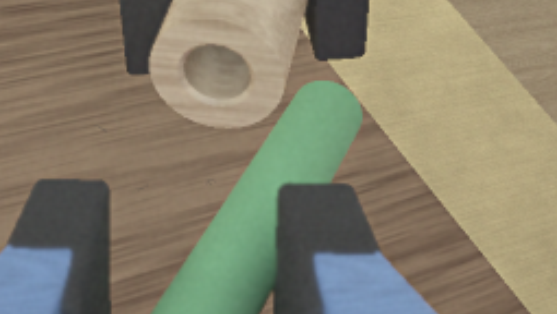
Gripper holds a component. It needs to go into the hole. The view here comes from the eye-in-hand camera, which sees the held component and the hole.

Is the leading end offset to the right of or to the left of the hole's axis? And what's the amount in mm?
Right, 18.0 mm
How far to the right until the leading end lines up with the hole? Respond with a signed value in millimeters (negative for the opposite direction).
-18.0
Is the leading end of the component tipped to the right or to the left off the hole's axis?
Right
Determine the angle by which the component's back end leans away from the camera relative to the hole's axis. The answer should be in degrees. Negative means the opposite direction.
-8
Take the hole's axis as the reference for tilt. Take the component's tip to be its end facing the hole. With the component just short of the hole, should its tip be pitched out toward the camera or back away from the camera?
Out toward the camera
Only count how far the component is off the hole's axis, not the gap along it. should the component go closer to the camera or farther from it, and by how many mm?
farther from the camera, 7.5 mm
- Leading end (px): (327, 112)
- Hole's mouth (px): (215, 75)
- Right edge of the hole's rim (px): (249, 84)
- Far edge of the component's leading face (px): (317, 139)
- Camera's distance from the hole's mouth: 17.6 cm
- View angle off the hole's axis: 40 degrees
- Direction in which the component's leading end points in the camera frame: [0.41, -0.49, 0.77]
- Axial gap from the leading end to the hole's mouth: 10.2 mm
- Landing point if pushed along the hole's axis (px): (336, 70)
